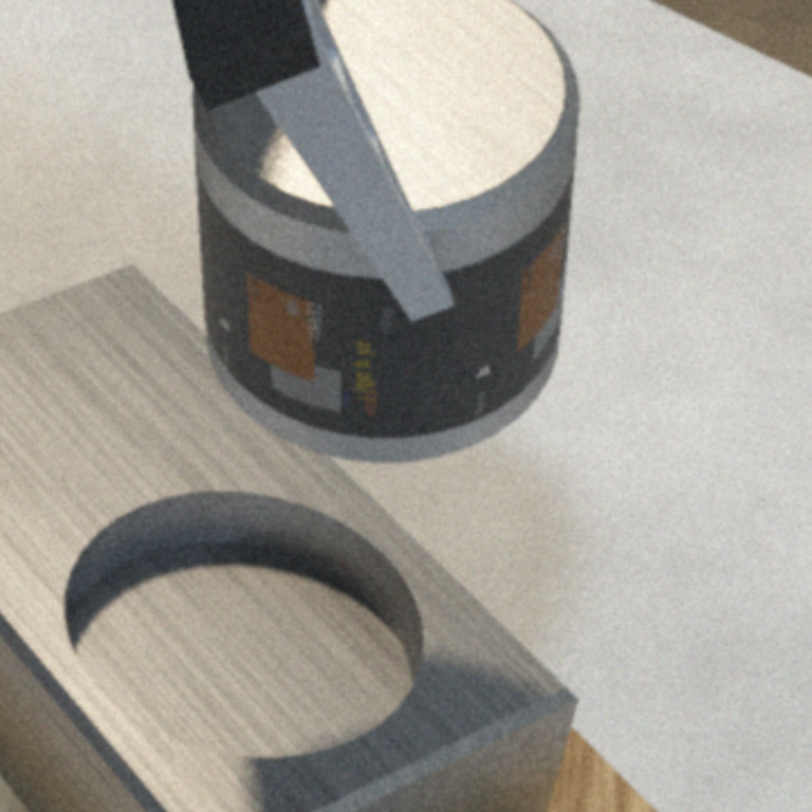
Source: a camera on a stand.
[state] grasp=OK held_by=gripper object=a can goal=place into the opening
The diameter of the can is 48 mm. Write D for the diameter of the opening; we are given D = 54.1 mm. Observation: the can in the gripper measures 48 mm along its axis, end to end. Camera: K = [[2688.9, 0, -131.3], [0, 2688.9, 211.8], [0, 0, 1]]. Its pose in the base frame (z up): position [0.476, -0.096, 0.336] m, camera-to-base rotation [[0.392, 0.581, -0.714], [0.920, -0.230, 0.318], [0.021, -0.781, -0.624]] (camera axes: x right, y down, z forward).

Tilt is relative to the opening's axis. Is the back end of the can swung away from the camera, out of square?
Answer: No
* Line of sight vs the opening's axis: 44°
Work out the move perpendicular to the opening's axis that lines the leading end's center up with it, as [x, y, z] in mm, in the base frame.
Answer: [-4.0, -12.7, 0.0]
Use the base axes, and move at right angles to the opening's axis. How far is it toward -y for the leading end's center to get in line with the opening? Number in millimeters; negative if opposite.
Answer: 12.7
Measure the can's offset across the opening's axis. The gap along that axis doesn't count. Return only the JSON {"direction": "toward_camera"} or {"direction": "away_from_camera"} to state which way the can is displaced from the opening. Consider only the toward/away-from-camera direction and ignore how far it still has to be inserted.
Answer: {"direction": "away_from_camera"}
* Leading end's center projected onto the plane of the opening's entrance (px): [329, 611]
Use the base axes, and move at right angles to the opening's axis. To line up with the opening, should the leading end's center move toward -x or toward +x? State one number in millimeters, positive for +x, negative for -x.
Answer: -4.0
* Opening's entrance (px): [242, 617]
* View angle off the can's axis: 41°
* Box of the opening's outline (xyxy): [64, 491, 423, 756]
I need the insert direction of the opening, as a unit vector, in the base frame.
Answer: [0.00, 0.00, -1.00]
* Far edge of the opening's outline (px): [265, 495]
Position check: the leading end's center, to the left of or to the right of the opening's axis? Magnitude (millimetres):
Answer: Right, 12.5 mm
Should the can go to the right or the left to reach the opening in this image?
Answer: The left
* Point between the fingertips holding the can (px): [388, 159]
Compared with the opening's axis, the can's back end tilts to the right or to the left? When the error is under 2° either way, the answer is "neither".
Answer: Left
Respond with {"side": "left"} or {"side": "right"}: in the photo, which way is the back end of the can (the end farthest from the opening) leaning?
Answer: {"side": "left"}
